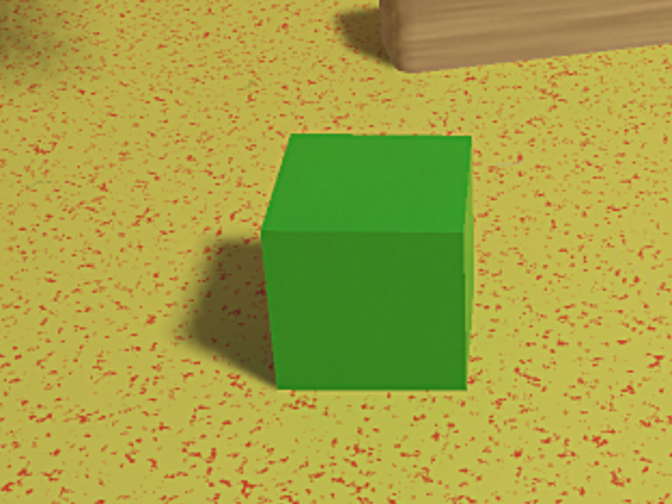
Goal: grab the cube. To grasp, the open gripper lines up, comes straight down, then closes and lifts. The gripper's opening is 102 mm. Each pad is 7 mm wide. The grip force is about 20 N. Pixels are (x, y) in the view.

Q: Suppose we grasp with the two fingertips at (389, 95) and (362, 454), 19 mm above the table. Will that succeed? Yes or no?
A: Yes
